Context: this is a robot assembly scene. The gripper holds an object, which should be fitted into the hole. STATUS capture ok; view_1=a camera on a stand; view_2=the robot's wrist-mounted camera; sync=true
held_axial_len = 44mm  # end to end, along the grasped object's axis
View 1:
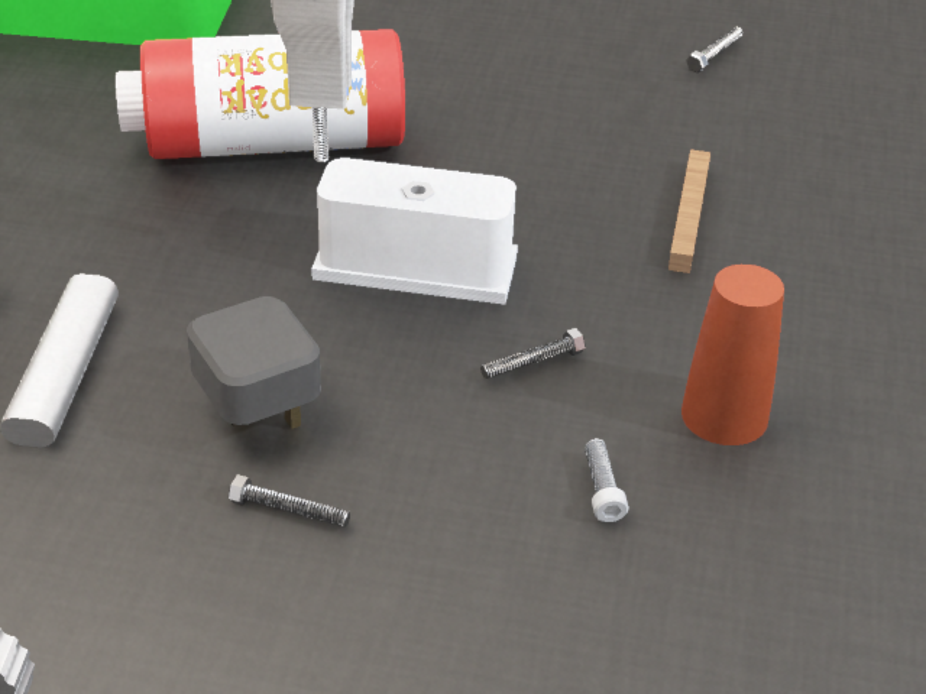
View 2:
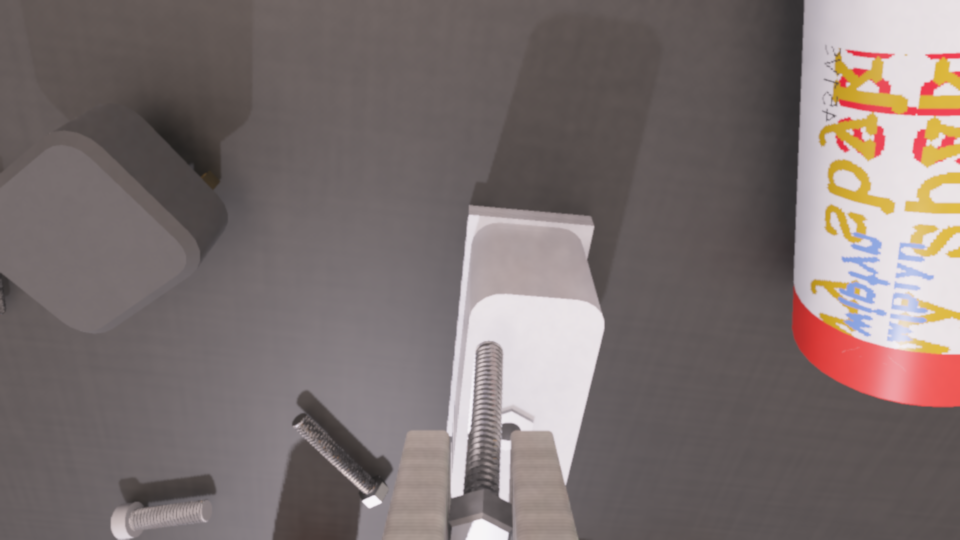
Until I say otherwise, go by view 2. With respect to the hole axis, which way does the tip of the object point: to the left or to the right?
Right
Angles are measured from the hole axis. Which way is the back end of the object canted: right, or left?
It's canted left.
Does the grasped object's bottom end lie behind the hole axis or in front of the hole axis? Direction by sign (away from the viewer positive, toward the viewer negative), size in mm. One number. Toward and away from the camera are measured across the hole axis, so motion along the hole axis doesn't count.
-39
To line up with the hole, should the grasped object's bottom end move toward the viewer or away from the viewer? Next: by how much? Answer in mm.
Away, 39 mm
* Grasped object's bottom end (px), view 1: (321, 158)
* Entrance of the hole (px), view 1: (418, 189)
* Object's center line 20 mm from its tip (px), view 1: (319, 117)
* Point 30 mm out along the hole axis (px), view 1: (419, 128)
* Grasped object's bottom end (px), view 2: (489, 351)
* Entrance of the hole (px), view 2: (508, 431)
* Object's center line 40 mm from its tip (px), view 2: (480, 515)
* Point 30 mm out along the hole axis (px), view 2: (513, 532)
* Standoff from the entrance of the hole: 16 mm
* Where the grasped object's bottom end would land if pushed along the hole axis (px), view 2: (488, 306)
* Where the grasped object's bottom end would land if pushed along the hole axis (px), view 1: (322, 191)
